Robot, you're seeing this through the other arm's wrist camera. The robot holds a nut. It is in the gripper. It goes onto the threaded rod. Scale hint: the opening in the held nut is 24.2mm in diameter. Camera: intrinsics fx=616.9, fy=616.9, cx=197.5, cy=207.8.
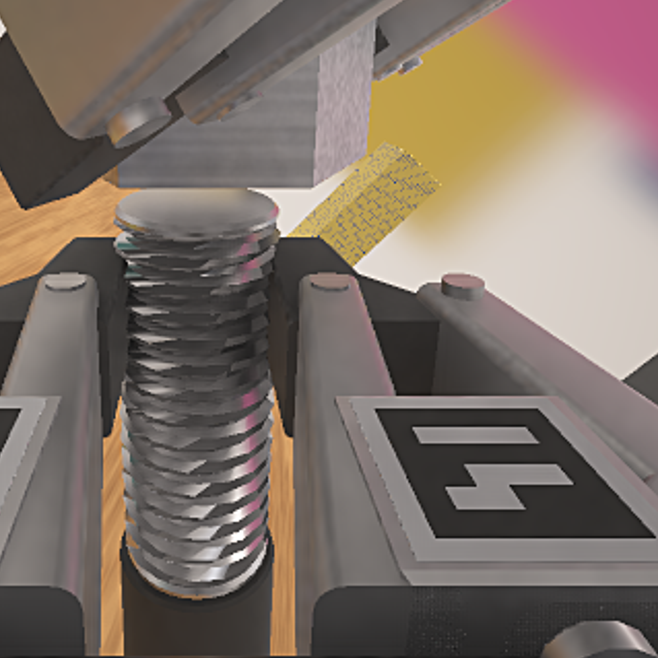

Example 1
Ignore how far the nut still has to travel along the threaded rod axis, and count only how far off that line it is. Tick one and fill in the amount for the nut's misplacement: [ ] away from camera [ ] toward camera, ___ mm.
Away from camera, 4.2 mm

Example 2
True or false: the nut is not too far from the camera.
False

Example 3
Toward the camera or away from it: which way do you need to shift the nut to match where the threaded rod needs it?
Toward

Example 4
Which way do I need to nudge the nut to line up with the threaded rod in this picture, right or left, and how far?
Left, 2.2 mm
